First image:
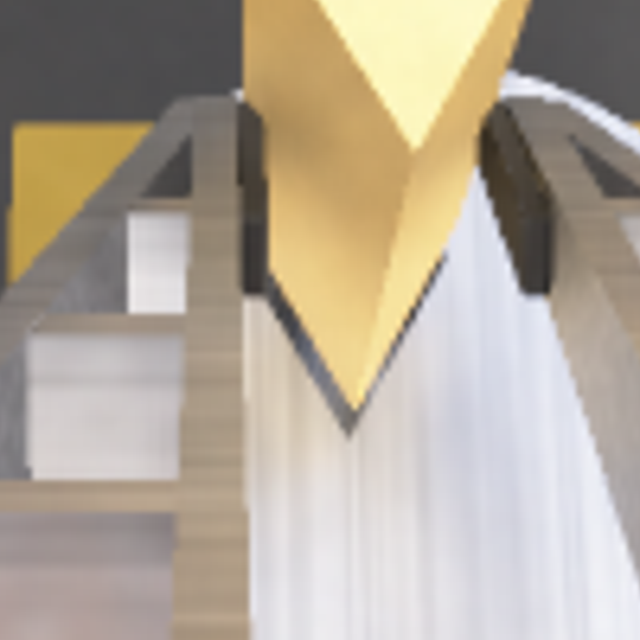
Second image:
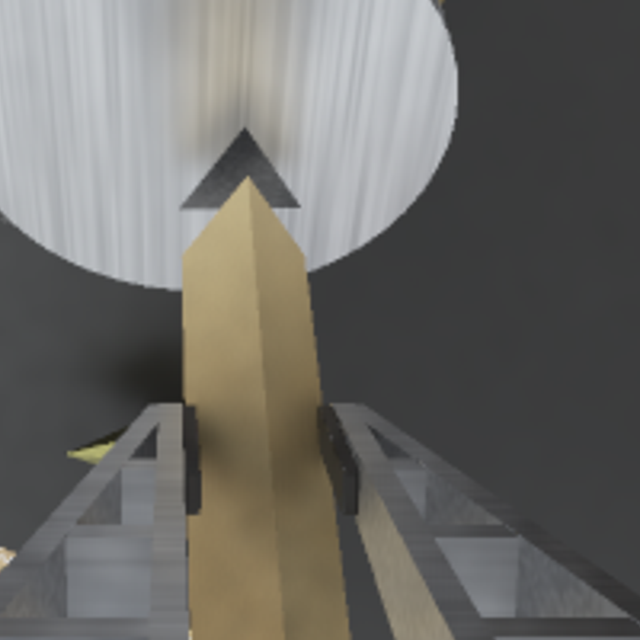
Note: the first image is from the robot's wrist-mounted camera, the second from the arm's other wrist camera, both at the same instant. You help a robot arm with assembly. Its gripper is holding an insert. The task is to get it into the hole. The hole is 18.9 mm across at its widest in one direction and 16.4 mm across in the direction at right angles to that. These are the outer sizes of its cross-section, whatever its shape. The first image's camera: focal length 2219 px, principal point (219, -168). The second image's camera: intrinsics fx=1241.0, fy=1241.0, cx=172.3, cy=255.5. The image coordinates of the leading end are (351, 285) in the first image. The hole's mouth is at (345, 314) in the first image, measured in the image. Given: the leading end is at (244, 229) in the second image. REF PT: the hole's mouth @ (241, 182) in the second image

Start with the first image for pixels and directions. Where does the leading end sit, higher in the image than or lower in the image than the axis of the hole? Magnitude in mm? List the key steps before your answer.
Leading end at (351, 285), hole at (345, 314)
Gap along the axis ≈ 10.0 mm
Pushed straight in, it lands at (345, 312)
Its miss has a component of 1.3 px up in the image
Scale that way ≈ 11.3 px/mm
Offset = 1.3 / 11.3 = 0.1 mm
Answer: Higher, 0.1 mm

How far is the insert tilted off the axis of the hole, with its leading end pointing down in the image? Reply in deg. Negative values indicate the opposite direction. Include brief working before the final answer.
Leading end at (351, 285)
50 mm back along its center line: (385, 97)
If it were straight, that would be at (392, 97)
The difference has a component of 0.1 px down in the image
At about 15.0 px/mm, that's 0.1 / 15.0 = 0.0 mm
Its rear end leans asin(0.0 / 50) = 0° that way
Answer: 0
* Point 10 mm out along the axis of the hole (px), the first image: (351, 287)
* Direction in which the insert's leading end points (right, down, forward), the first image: [0.01, 0.42, 0.91]
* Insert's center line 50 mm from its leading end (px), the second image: (266, 531)
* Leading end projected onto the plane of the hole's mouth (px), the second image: (241, 182)

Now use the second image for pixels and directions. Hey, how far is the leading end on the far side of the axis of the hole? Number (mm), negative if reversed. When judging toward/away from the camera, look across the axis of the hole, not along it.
0.1
